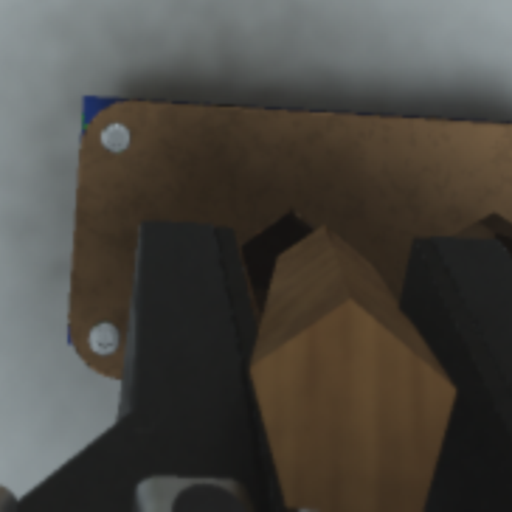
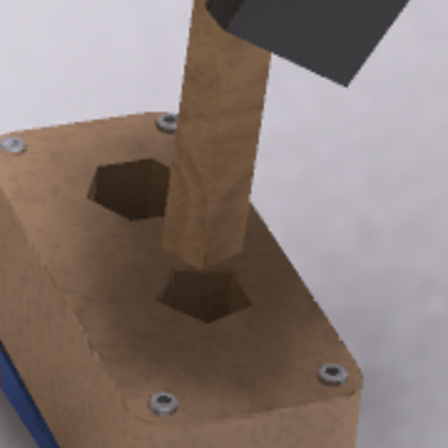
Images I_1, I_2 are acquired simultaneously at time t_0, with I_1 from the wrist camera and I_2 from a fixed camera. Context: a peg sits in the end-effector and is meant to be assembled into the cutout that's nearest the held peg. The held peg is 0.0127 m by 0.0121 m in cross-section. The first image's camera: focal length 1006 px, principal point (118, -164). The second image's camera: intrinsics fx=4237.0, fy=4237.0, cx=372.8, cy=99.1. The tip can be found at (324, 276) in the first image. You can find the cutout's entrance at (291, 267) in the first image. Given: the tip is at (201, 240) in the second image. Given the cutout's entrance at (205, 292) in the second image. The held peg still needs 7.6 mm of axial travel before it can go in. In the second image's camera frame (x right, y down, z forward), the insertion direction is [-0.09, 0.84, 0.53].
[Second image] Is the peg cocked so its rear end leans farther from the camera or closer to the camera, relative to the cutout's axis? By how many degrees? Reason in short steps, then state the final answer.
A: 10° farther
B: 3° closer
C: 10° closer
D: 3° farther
If it were straight, the peg would be seen about 56° from end-on
It's seen about 46° from end-on
Its rear end leans 56 - 46 = 10° closer to the camera, so its tip points farther from the camera
So: C

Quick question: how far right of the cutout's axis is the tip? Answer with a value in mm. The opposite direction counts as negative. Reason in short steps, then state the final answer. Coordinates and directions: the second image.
Tip at (201, 240), cutout at (205, 292)
Gap along the axis ≈ 7.6 mm
Pushed straight in, it lands at (197, 280)
Its miss has a component of 8.5 px left
Scale that way ≈ 6.39 px/mm
Offset = 8.5 / 6.39 = 1.3 mm
So: -1.3

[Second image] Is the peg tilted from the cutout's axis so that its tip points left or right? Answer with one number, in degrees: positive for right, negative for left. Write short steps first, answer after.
Tip at (201, 240)
30 mm back along its center line: (221, 98)
If it were straight, that would be at (214, 78)
The difference has a component of 8.6 px right
At about 6.6 px/mm, that's 8.6 / 6.6 = 1.3 mm
Its rear end leans asin(1.3 / 30) = 2° that way, so its tip points left
So: -2

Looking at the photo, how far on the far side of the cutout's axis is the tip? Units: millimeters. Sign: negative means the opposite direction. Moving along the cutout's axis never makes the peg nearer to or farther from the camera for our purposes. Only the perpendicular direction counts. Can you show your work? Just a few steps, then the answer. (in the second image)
Tip at (201, 240), cutout at (205, 292)
Gap along the axis ≈ 7.6 mm
Pushed straight in, it lands at (197, 280)
Its miss has a component of 11.4 px farther from the camera
Scale that way ≈ 3.67 px/mm
Offset = 11.4 / 3.67 = 3.1 mm
So: 3.1
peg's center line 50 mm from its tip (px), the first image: (335, 334)
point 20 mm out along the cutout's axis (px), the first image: (315, 289)
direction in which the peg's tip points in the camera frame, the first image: [0.17, 0.30, 0.94]
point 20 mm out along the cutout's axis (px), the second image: (214, 186)
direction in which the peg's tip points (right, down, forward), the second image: [-0.13, 0.74, 0.66]
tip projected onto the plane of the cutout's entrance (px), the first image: (314, 269)
